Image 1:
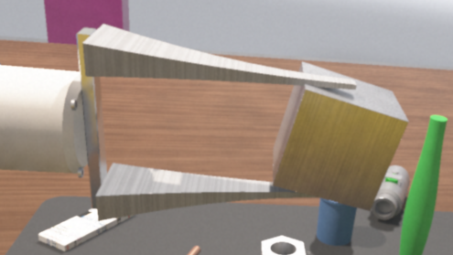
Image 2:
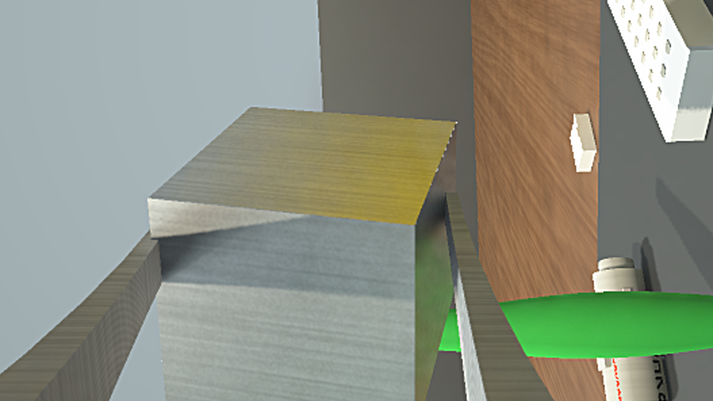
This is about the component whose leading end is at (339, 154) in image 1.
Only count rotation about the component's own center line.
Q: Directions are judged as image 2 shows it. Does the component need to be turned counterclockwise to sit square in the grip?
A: Yes
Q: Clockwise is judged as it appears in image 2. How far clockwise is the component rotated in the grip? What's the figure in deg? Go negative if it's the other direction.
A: +13
